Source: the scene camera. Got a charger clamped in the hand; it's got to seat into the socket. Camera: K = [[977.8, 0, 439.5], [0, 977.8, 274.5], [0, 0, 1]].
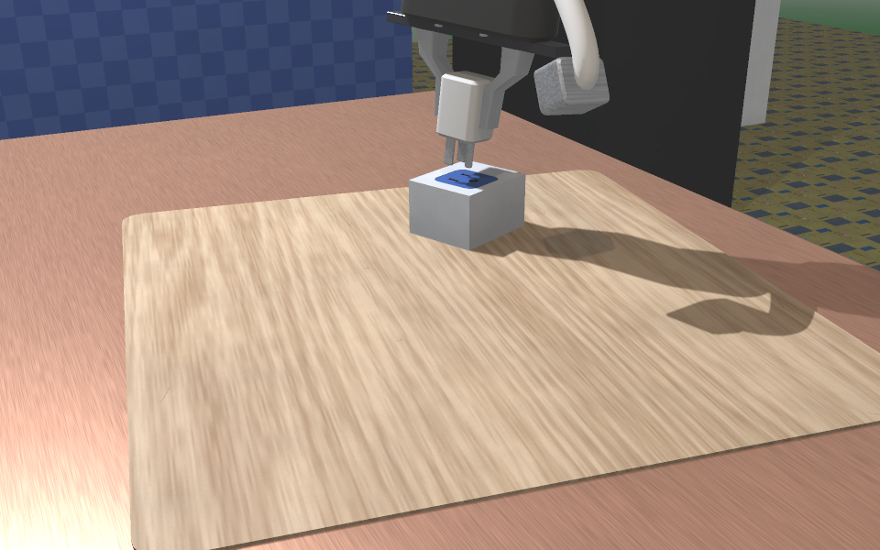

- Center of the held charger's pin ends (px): [461, 164]
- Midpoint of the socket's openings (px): [466, 178]
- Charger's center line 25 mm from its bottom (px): [465, 125]
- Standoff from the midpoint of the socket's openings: 10.2 mm
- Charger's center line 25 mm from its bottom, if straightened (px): [461, 125]
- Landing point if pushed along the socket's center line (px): [460, 180]
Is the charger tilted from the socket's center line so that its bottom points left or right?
Left
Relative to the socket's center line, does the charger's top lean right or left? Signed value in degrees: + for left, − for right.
-5.8
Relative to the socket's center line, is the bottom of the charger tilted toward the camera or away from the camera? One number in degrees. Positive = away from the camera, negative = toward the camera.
-1.5
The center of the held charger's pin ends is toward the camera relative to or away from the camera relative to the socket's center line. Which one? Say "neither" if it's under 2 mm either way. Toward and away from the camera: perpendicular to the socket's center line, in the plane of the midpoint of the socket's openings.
Toward
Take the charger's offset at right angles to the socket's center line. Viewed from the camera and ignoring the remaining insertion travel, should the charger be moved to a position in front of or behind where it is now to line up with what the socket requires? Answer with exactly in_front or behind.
behind
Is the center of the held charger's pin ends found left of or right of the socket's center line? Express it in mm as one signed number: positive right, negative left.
-3.4
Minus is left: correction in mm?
3.4 mm
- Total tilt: 6.0 deg
